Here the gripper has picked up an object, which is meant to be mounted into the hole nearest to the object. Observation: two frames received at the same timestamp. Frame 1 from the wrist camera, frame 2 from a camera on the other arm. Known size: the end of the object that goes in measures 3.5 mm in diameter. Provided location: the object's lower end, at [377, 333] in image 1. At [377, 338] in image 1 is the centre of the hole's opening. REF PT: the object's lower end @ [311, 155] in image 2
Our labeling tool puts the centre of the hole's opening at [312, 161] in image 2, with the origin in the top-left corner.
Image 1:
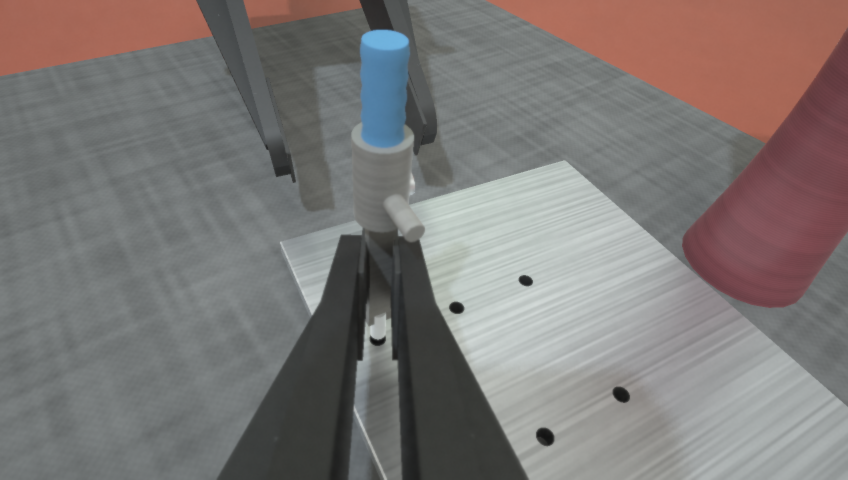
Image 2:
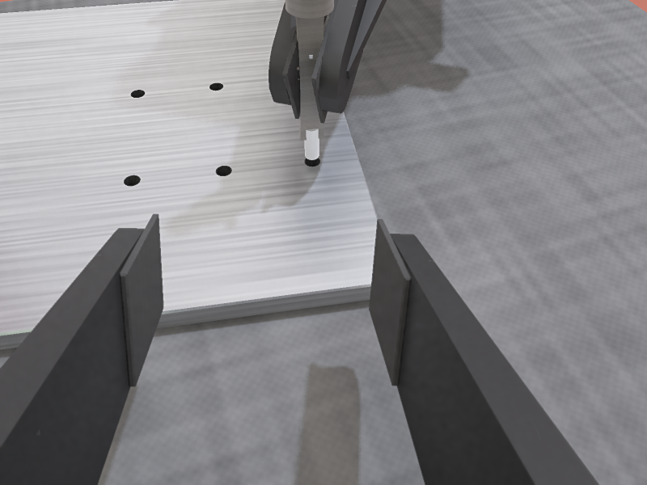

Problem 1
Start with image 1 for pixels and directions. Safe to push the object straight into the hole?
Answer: Yes. It's lined up and straight, so guide it straight in.

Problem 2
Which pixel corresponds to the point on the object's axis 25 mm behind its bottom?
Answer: [379, 262]

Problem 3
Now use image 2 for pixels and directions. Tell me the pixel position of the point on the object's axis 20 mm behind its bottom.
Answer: [310, 85]

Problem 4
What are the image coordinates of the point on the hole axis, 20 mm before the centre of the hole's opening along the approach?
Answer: [311, 93]

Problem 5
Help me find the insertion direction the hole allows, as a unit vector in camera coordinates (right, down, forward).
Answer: [0.00, 0.67, 0.74]

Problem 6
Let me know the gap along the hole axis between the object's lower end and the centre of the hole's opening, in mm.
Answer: 2.1

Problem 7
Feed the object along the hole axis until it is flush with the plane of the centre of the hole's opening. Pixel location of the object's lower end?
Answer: [312, 161]

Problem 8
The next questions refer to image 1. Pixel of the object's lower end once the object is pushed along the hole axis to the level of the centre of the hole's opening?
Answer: [377, 338]
